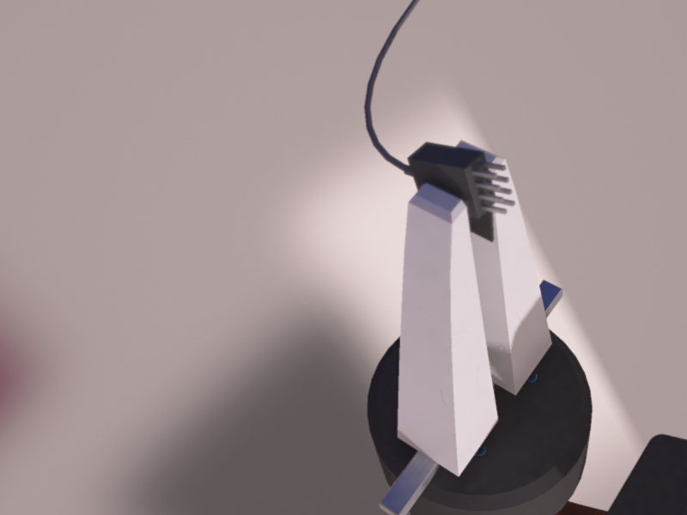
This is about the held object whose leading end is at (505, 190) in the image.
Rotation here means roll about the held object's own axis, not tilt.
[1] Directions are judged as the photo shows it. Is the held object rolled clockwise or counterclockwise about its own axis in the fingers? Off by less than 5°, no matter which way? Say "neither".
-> Clockwise
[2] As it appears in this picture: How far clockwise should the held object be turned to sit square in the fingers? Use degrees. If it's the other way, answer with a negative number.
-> -9
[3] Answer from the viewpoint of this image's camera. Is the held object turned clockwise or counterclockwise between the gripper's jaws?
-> Clockwise
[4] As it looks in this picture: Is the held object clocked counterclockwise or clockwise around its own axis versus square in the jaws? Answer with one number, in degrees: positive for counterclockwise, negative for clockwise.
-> -9
